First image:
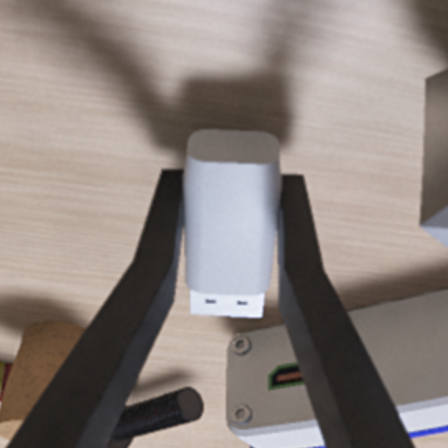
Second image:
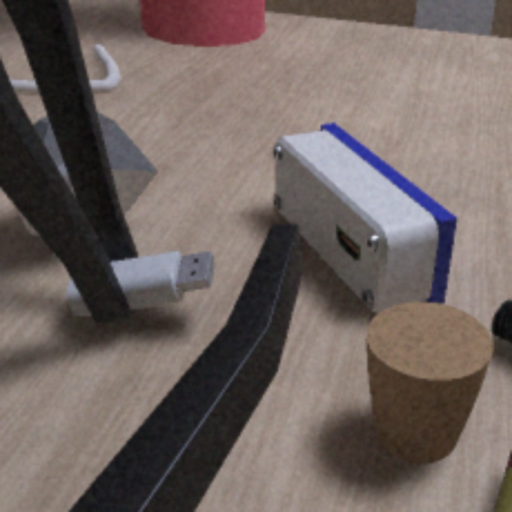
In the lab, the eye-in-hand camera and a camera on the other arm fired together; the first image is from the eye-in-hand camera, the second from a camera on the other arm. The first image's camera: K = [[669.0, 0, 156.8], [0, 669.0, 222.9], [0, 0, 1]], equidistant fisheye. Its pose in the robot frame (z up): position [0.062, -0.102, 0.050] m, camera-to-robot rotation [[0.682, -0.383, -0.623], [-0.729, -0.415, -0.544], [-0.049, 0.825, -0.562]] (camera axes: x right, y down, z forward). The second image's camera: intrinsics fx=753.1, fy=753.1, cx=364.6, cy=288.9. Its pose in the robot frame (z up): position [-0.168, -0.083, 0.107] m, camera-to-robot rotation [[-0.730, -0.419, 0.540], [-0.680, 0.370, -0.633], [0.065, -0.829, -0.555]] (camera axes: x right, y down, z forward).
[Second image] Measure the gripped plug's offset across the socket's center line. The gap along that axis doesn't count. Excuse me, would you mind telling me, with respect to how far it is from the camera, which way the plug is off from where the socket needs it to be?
Too near the camera

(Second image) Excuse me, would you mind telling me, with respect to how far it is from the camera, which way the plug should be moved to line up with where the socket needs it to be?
Farther from the camera

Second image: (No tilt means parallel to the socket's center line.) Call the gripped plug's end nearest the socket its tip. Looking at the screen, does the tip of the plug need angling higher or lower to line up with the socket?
Higher

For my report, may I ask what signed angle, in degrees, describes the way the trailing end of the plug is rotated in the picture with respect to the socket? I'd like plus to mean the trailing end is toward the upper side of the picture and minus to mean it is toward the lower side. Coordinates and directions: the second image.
+3.4°

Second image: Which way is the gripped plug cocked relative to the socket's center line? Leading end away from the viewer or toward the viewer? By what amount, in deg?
toward, 28.7°
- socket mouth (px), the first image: x=297, y=373
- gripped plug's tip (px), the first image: x=226, y=307
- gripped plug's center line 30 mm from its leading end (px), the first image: x=231, y=193
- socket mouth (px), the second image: x=348, y=244
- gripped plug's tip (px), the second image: x=211, y=270
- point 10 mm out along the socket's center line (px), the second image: x=319, y=250
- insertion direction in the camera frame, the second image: [0.87, -0.23, 0.44]
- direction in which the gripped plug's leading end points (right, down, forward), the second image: [0.99, -0.16, -0.04]
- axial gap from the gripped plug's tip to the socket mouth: 45 mm
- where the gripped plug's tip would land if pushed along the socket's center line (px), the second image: x=348, y=240
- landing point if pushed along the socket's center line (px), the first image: x=297, y=379
